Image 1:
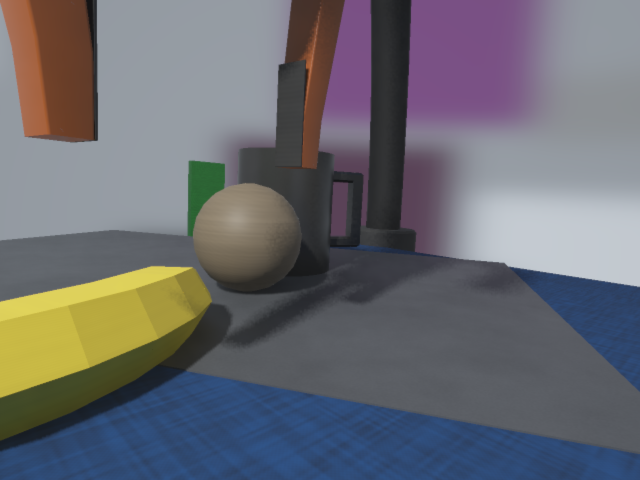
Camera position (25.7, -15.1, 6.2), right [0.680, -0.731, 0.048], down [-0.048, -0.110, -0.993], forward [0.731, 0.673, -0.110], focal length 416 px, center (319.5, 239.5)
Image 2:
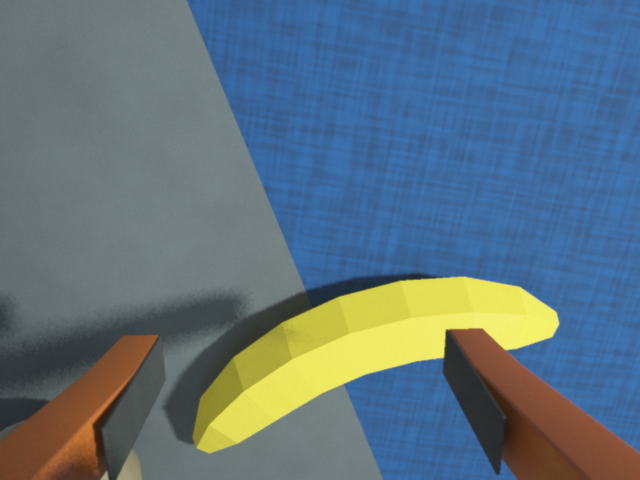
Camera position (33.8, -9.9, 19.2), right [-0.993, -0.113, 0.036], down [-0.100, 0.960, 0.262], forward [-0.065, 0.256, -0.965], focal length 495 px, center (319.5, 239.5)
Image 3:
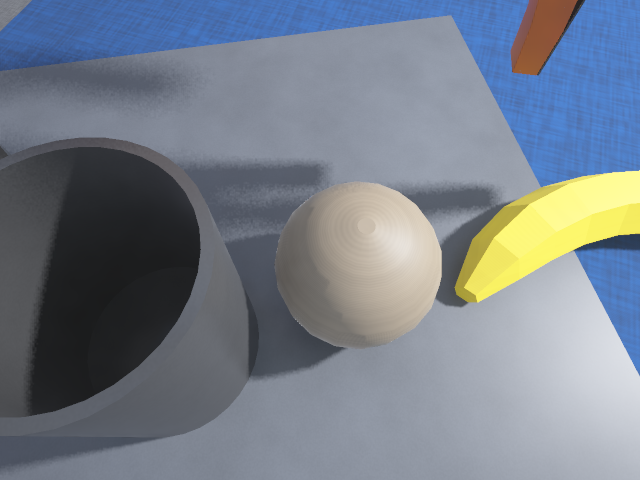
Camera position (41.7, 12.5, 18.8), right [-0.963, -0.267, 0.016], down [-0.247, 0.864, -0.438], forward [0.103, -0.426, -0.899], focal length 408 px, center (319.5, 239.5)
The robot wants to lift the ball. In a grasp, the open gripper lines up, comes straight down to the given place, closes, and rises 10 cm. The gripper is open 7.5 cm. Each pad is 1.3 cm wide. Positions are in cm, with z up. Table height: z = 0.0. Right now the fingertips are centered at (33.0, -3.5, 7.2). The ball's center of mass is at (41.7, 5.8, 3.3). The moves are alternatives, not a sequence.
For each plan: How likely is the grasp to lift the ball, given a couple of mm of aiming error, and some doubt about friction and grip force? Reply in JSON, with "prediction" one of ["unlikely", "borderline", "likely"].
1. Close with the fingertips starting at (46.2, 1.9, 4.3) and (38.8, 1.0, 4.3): {"prediction": "unlikely"}
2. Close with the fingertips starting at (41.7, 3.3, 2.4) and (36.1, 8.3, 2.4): {"prediction": "unlikely"}
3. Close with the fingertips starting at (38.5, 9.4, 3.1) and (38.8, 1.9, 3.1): {"prediction": "unlikely"}
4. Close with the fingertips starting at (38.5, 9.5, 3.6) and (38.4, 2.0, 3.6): {"prediction": "unlikely"}
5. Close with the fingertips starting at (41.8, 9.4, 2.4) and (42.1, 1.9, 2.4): {"prediction": "likely"}
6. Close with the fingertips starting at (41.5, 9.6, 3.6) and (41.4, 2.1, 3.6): {"prediction": "likely"}
